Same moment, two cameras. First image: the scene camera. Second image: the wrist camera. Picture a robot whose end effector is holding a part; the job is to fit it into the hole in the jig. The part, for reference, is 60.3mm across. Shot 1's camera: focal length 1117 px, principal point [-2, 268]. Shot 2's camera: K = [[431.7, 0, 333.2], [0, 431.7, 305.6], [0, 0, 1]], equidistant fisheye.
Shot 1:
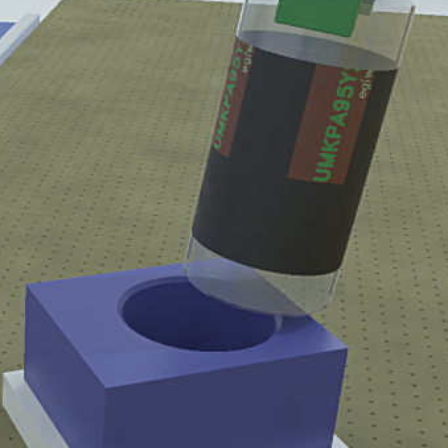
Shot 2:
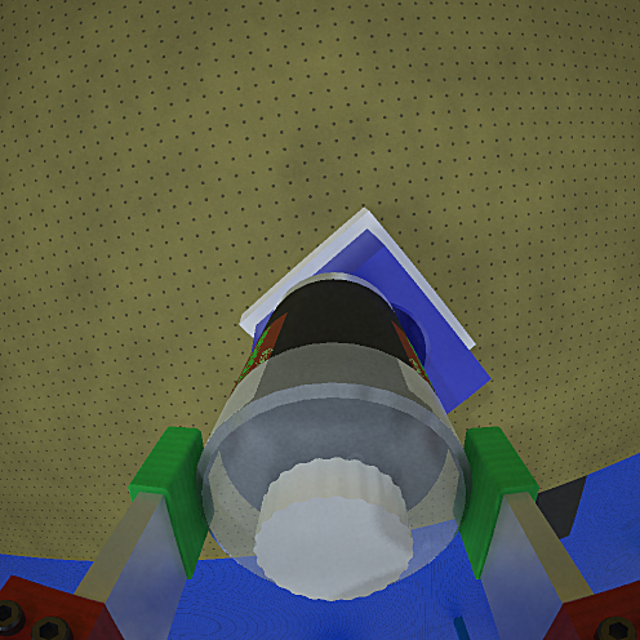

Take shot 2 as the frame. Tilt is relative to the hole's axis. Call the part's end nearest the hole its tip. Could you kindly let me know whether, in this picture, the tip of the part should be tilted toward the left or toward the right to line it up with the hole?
The tip should be tilted toward the left.
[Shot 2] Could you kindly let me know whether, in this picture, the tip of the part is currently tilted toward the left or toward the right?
The tip is tilted toward the right.
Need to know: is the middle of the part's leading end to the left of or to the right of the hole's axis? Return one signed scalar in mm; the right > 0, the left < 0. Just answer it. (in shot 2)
-12.6
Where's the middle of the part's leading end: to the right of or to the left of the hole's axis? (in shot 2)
left
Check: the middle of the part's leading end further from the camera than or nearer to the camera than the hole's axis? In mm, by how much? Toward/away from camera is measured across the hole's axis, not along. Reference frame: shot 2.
nearer, 22.9 mm
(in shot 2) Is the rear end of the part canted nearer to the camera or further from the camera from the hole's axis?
nearer
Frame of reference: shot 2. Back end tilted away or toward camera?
toward
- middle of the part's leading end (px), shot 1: [255, 286]
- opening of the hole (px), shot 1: [198, 311]
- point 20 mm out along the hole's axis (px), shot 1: [203, 266]
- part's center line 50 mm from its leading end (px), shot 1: [285, 170]
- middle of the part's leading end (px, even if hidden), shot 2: [333, 335]
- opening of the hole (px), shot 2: [369, 361]
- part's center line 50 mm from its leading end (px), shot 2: [333, 378]
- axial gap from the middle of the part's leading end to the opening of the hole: 6.6 mm
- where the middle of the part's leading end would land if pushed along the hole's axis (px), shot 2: [332, 329]
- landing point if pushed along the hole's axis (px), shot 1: [253, 300]
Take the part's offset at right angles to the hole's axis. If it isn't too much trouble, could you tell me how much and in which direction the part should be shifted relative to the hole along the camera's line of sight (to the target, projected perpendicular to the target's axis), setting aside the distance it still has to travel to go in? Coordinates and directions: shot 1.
15.4 mm toward the camera
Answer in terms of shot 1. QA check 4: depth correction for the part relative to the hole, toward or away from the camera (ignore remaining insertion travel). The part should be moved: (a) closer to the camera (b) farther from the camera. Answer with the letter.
a
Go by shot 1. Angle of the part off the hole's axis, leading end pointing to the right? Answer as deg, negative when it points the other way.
-7
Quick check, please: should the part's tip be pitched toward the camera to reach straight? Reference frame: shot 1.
No
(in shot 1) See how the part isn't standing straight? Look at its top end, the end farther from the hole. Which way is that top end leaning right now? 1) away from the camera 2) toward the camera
1
